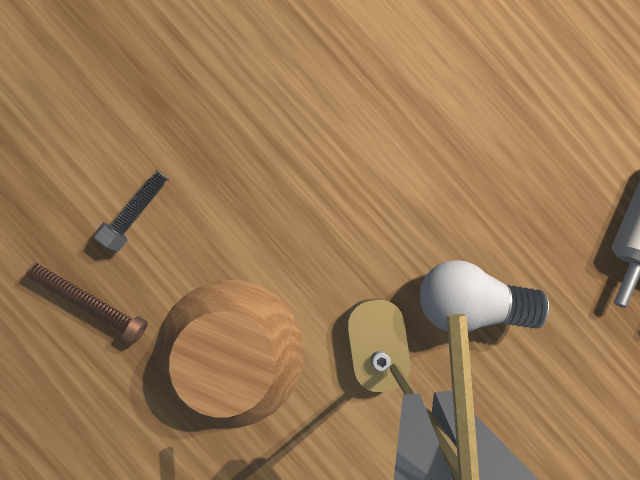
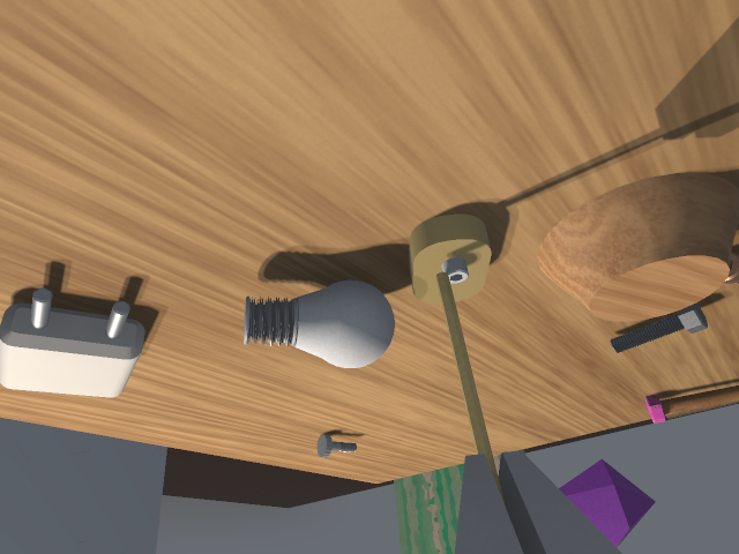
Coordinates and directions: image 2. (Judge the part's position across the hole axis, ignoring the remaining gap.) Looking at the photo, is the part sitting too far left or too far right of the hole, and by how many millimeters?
Too far left, 4 mm
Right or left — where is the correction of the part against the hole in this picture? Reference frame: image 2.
Right
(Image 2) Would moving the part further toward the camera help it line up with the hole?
No
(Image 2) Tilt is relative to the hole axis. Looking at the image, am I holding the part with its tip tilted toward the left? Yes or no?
Yes
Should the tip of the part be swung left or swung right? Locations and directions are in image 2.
It should be swung right.
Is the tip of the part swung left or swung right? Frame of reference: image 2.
It's swung left.
